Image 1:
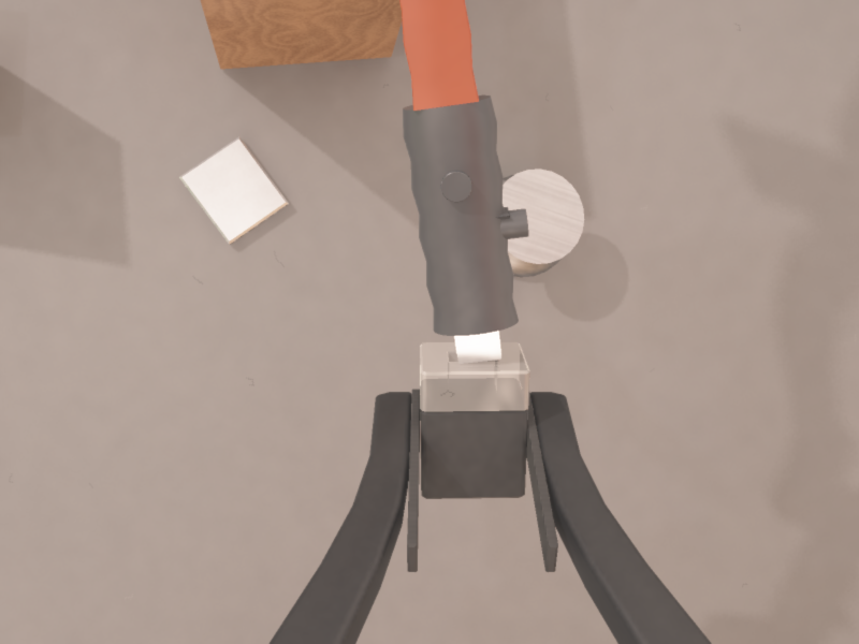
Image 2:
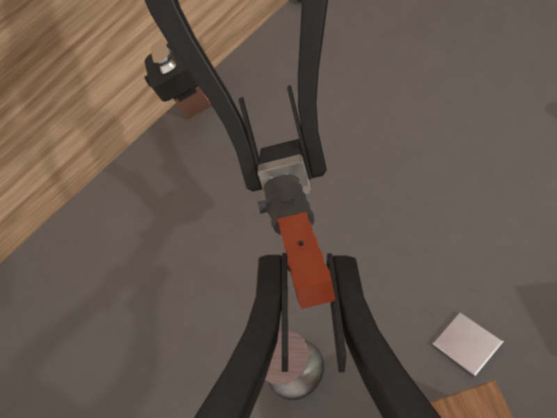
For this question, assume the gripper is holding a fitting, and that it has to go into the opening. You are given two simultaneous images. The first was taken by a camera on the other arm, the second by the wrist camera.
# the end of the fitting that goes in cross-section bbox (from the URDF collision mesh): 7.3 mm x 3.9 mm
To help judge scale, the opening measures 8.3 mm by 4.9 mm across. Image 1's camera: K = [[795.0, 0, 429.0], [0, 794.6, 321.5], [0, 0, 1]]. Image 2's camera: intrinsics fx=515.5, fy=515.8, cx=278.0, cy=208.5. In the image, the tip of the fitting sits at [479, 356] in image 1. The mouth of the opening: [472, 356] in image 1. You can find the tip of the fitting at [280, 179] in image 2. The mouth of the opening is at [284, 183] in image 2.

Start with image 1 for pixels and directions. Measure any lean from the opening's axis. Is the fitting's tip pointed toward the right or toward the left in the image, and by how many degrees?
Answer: Toward the right, 8°
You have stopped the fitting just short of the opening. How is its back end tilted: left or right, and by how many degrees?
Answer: Left, 8°
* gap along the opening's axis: 0.8 mm
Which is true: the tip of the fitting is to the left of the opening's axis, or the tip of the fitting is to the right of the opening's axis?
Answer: right
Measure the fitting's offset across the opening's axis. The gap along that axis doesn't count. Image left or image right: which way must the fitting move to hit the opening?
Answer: Image left
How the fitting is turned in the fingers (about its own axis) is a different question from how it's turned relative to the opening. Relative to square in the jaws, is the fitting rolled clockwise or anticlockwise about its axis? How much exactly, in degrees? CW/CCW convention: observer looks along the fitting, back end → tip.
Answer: 13° anticlockwise
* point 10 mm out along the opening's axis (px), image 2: [284, 195]
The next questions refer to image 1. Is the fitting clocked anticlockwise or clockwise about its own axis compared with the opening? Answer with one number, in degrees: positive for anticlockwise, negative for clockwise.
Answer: -3
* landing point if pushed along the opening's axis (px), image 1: [479, 361]
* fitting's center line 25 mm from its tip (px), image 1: [461, 215]
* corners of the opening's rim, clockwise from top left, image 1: [447, 351], [495, 350], [497, 361], [449, 361]
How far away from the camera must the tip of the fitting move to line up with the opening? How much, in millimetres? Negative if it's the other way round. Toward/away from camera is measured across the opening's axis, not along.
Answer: 2.3
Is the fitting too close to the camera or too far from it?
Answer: Too close
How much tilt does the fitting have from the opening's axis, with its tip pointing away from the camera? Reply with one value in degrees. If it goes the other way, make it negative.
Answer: 6
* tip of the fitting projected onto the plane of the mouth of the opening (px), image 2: [280, 178]
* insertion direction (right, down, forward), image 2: [0.01, -0.50, 0.86]
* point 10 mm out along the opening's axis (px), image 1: [473, 300]
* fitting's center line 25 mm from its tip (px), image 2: [287, 203]
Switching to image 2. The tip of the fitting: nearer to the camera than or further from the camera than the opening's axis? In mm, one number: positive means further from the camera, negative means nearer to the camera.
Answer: -2.0
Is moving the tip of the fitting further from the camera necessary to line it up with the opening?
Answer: yes
